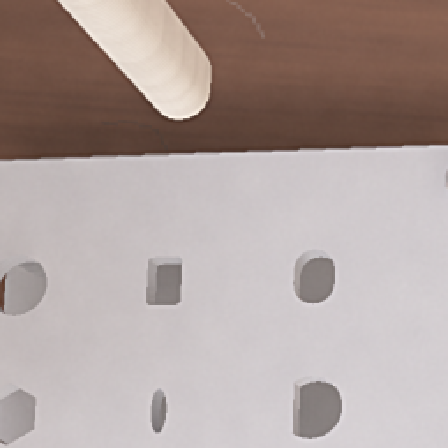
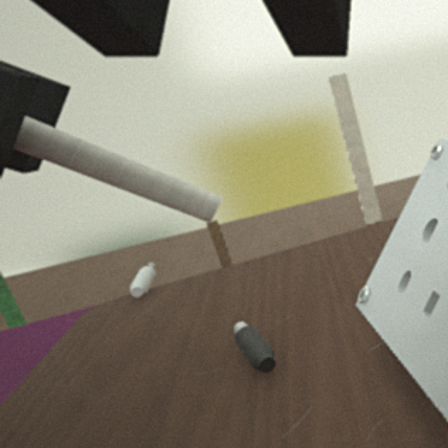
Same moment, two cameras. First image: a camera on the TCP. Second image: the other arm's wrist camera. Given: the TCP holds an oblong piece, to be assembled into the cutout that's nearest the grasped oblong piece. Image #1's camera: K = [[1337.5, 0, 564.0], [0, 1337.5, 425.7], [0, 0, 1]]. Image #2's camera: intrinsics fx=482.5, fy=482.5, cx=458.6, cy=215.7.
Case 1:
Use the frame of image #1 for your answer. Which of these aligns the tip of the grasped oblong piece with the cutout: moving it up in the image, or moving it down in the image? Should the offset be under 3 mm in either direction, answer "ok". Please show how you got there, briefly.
Leading end at [181, 81], cutout at [314, 276]
Gap along the axis ≈ 55.0 mm
Pushed straight in, it lands at [327, 264]
Its miss has a component of 12.2 px up in the image
Scale that way ≈ 7.46 px/mm
Offset = 12.2 / 7.46 = 1.6 mm
=> ok

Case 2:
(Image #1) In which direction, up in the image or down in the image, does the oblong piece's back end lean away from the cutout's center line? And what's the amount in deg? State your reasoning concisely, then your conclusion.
Leading end at [181, 81]
10 mm back along its center line: [137, 28]
If it were straight, that would be at [139, 29]
The difference has a component of 0.7 px up in the image
At about 11.44 px/mm, that's 0.7 / 11.44 = 0.1 mm
Its back end leans asin(0.1 / 10) = 1° that way, so its leading end points down in the image
=> Up, 1°

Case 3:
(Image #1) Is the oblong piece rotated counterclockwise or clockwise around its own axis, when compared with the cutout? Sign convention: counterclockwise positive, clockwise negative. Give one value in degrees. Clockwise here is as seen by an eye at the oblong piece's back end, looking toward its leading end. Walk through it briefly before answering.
Across its leading end, its midline runs from [153, 83] to [210, 80]
Matched to the cutout, that would run from [153, 83] to [210, 80]
So it's rolled about 0°
=> 0

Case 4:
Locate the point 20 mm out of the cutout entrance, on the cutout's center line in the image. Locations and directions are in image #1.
[271, 226]

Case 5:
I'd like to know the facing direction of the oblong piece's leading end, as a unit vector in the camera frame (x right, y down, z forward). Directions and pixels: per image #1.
[0.08, 0.18, 0.98]

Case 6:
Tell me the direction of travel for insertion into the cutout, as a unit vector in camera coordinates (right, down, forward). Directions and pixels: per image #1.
[0.06, 0.18, 0.98]

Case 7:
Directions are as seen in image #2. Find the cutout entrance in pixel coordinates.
[404, 281]

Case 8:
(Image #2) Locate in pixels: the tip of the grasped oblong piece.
[215, 210]

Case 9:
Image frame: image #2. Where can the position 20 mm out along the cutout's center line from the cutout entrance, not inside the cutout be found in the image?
[345, 257]

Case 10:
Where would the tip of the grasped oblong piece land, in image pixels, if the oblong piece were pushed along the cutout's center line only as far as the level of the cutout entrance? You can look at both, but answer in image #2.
[400, 284]
